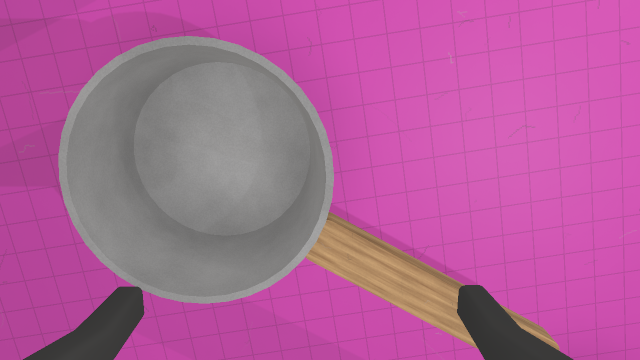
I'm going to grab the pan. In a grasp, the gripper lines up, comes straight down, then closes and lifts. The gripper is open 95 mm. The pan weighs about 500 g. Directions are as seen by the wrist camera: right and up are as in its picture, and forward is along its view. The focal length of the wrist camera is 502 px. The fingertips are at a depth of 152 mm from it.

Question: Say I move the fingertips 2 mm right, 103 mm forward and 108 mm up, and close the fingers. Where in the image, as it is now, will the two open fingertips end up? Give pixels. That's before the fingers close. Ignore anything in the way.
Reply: [219, 40] and [406, 40]

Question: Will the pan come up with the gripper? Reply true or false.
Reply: false

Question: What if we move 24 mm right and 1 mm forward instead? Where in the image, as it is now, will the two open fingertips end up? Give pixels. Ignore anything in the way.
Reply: [224, 301] and [535, 300]
